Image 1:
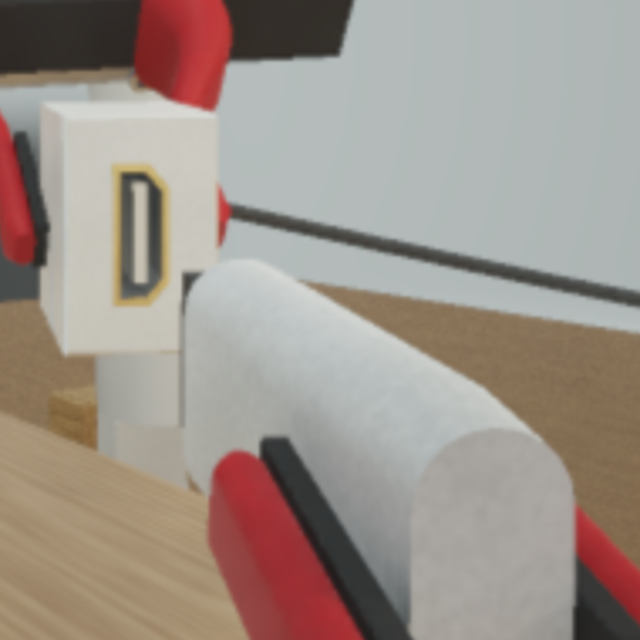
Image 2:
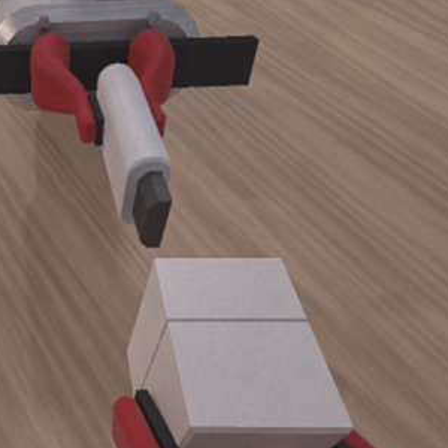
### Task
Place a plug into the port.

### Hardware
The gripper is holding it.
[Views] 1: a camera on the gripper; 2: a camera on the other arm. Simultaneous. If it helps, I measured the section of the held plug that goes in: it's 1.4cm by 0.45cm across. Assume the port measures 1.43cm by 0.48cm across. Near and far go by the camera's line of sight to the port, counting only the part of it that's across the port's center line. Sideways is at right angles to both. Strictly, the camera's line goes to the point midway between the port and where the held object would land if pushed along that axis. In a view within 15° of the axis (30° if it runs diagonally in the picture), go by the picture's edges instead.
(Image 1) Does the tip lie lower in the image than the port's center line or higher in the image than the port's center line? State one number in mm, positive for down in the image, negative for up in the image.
6.2
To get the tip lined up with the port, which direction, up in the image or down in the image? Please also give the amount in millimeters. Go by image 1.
up, 6.2 mm
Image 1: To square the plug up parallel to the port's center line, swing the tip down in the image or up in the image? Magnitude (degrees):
down, 0.6°
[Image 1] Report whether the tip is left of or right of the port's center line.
right
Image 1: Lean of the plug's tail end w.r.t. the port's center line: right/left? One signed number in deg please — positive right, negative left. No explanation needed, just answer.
3.5
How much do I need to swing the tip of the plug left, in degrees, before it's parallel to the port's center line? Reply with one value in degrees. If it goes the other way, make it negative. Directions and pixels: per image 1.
-3.5
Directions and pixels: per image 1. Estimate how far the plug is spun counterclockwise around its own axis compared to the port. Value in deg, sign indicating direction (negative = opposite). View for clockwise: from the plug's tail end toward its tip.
-0.7
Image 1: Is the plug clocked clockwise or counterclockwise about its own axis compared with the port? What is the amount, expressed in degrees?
clockwise, 0.7°
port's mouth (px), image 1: (141, 235)
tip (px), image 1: (203, 346)
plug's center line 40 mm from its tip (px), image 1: (426, 548)
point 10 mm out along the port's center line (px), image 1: (160, 252)
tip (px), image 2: (155, 226)
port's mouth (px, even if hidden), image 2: (193, 308)
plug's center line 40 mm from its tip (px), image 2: (118, 110)
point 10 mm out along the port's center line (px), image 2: (180, 259)
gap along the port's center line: 23.1 mm
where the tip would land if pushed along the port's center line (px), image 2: (178, 328)
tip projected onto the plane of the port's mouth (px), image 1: (150, 289)
